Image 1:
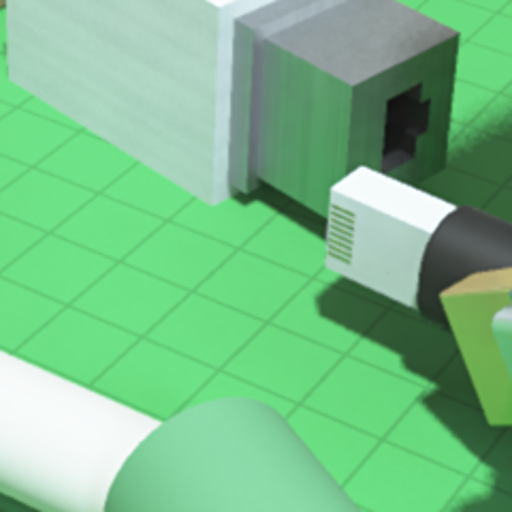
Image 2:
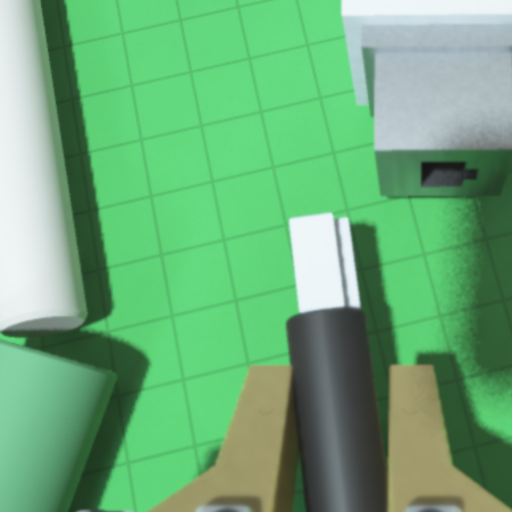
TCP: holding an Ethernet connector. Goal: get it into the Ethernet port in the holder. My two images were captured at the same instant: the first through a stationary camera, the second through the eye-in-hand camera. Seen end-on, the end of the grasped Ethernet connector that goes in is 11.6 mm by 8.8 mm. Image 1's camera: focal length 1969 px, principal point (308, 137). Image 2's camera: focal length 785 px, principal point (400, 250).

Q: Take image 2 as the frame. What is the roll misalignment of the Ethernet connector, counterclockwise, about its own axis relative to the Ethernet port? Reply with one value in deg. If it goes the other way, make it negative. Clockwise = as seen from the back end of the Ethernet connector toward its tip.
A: -1.0
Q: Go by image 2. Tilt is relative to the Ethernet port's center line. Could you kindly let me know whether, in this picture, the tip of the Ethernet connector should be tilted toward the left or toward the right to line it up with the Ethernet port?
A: The tip should be tilted toward the right.
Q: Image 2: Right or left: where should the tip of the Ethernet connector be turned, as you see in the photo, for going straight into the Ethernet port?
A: right
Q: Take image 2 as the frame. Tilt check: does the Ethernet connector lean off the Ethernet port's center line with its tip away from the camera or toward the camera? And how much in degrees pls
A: Away, 0.9°
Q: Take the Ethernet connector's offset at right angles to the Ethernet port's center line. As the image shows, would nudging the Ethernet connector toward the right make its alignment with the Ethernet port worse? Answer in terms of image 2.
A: No
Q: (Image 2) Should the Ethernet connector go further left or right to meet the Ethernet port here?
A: right
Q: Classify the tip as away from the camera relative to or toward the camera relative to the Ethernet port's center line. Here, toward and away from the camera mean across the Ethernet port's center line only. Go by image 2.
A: Away
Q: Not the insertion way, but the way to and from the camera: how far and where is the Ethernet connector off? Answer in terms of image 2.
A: 1.0 mm too far from the camera
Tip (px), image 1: (341, 216)
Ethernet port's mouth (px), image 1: (401, 129)
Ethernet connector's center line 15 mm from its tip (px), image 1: (443, 261)
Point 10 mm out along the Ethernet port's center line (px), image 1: (457, 160)
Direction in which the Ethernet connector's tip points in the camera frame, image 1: [-0.81, -0.35, 0.47]
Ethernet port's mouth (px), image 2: (442, 174)
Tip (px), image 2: (314, 226)
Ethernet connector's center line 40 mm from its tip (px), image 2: (345, 482)
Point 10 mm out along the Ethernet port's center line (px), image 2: (443, 233)
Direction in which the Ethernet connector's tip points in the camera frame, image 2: [-0.14, -0.95, 0.26]
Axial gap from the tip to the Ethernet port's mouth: 8.6 mm
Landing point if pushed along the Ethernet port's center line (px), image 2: (316, 175)
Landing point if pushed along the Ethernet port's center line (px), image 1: (292, 186)
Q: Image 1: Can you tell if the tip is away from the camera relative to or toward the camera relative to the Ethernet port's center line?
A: Toward
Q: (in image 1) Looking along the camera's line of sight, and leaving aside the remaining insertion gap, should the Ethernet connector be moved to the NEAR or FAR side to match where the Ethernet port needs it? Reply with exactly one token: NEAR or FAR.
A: FAR
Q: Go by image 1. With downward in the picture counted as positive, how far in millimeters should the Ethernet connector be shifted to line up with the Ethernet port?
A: -13.5 mm
